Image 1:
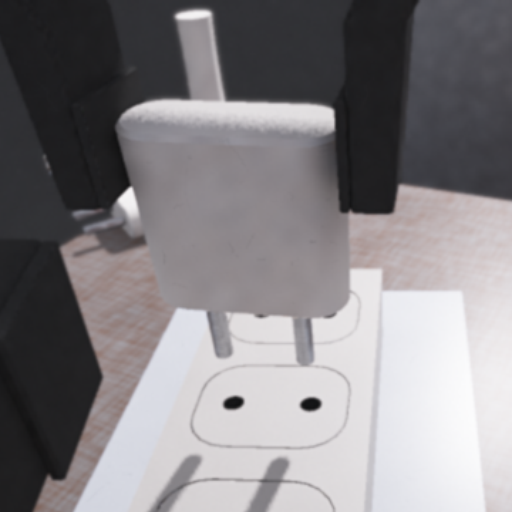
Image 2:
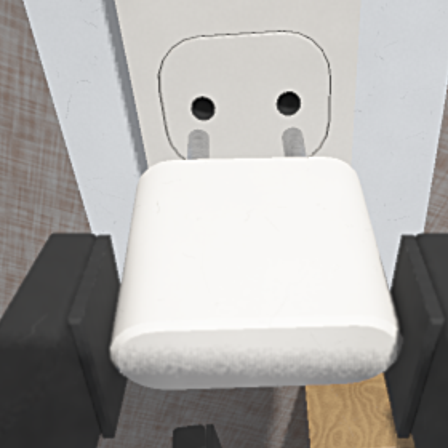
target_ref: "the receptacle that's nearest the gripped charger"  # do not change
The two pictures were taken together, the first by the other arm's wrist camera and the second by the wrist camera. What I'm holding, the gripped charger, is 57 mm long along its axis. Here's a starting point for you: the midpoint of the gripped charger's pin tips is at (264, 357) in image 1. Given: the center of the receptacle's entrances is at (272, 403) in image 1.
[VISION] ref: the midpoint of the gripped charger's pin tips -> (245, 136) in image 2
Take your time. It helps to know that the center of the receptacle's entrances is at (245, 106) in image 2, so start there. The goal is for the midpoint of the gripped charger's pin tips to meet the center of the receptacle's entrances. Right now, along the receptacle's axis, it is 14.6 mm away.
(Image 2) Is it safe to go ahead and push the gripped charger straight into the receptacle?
No. Swing the gripped charger's rear end 3 degrees left and 6 degrees closer to the camera, pivoting on its tip. Roll it 3 degrees counterclockwise, as seen from its rear end. Then guide it straight in.
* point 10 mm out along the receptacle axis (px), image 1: (267, 371)
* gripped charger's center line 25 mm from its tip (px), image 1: (251, 269)
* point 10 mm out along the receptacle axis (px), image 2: (245, 125)
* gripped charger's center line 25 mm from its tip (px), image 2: (249, 213)
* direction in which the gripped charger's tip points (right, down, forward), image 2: [-0.04, -0.75, 0.66]
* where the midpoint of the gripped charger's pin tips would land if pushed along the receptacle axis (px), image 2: (246, 108)
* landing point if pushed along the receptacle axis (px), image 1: (272, 404)
